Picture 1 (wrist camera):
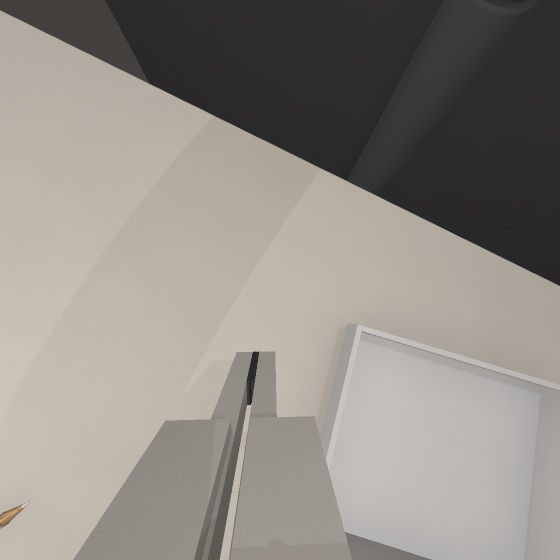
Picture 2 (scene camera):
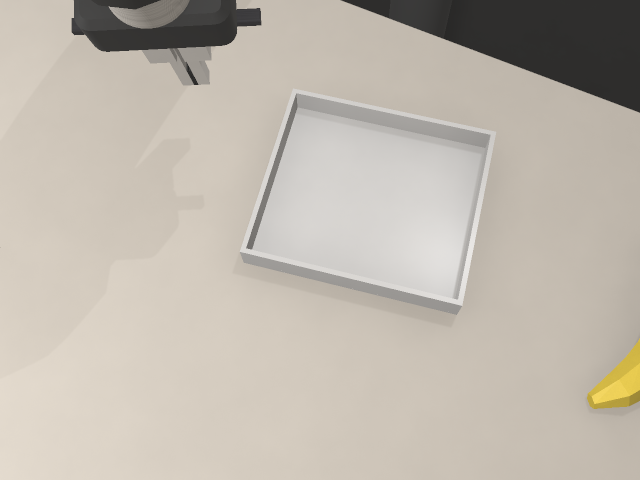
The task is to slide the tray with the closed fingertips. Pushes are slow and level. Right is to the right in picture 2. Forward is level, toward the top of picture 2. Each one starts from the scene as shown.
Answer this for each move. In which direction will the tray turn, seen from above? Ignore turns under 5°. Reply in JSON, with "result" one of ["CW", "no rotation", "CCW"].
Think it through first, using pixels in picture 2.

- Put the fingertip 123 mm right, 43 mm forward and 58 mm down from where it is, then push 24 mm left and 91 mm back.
Center of mass: (370, 199)
Path: (349, 74) to (323, 165)
Looking along the push, its line passes 46 mm right of the center of mass.
Pushing on the right turns it counterclockwise.
Answer: {"result": "CCW"}

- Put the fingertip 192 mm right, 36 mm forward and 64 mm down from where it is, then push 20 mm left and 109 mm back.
Center of mass: (370, 199)
Path: (426, 83) to (410, 193)
Looking along the push, its line passes 32 mm left of the center of mass.
Pushing on the left turns it clockwise.
Answer: {"result": "CW"}
